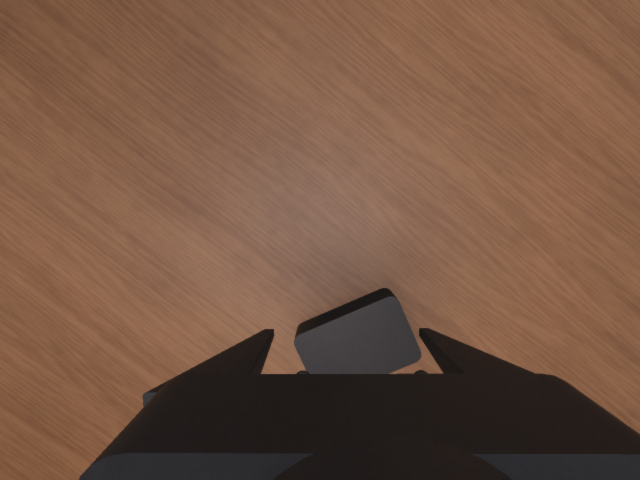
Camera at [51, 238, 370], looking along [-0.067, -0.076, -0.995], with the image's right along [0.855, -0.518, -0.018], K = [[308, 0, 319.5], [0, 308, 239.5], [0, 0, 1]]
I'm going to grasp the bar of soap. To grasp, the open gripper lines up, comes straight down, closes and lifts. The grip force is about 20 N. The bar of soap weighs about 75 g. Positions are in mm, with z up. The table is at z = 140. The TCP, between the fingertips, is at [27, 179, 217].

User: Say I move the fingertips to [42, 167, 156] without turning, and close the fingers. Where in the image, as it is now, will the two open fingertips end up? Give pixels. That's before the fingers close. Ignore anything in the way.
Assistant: [314, 301] and [418, 300]

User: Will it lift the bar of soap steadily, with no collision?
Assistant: No

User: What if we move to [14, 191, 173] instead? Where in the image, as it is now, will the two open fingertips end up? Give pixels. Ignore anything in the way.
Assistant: [258, 299] and [370, 298]

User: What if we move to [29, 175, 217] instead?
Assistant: [281, 336] and [425, 335]

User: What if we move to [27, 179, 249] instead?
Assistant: [261, 362] and [441, 361]

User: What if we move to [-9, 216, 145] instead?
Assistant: [222, 277] and [321, 276]

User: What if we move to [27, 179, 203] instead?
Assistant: [278, 322] and [411, 321]

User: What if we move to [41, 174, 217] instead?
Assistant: [302, 326] and [447, 326]

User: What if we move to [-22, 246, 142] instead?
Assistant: [187, 250] and [285, 249]

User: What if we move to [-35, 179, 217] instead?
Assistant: [174, 390] and [314, 390]
